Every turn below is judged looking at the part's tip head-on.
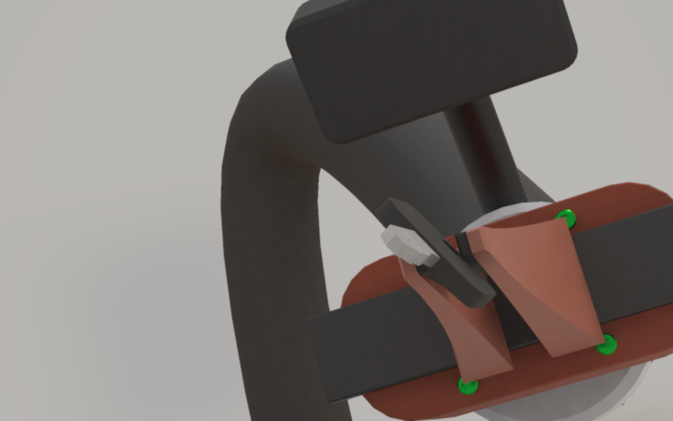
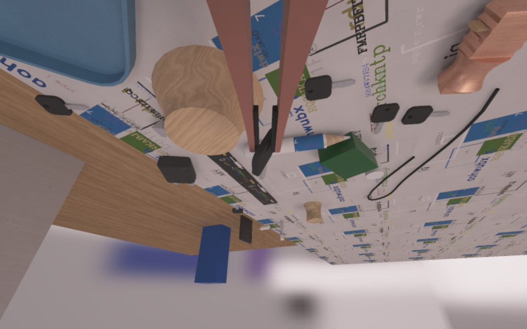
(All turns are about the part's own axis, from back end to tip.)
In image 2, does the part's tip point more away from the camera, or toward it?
away
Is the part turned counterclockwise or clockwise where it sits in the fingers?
counterclockwise
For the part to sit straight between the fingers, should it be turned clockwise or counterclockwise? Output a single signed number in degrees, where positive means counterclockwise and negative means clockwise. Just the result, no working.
-27
